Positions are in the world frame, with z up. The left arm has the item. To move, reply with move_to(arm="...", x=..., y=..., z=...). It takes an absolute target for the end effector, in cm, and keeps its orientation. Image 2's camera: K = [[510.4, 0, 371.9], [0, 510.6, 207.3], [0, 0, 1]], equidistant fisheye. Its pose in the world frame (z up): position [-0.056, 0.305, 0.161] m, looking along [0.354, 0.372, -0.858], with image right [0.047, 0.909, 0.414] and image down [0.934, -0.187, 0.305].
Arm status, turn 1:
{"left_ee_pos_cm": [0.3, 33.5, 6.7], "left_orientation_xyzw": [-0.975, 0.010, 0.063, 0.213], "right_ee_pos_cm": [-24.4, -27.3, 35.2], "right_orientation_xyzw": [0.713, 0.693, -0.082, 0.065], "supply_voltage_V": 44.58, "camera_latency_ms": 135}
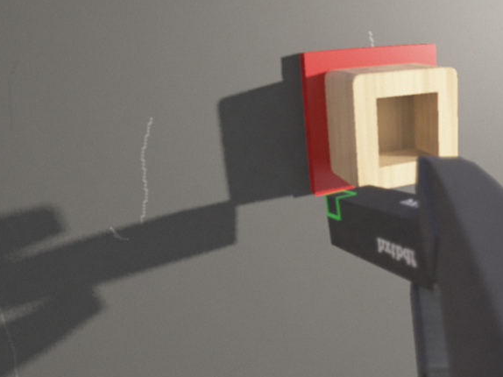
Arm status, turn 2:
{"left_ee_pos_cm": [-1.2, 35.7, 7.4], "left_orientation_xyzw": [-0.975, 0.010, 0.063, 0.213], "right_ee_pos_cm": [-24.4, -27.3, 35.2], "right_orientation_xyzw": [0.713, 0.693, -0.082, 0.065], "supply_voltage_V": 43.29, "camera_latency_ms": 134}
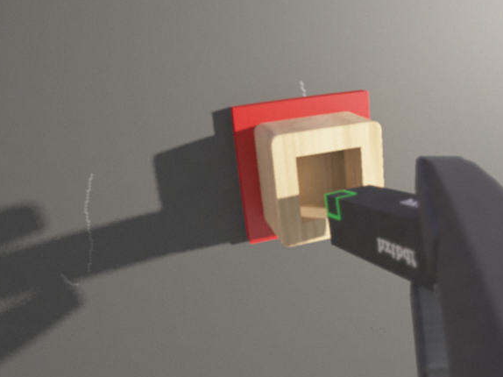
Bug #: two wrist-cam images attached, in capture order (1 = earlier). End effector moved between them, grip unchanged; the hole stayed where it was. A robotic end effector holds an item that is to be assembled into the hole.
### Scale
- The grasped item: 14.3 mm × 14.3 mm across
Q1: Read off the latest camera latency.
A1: 134 ms
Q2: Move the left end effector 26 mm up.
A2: move_to(arm="left", x=-1.2, y=35.7, z=10.0)
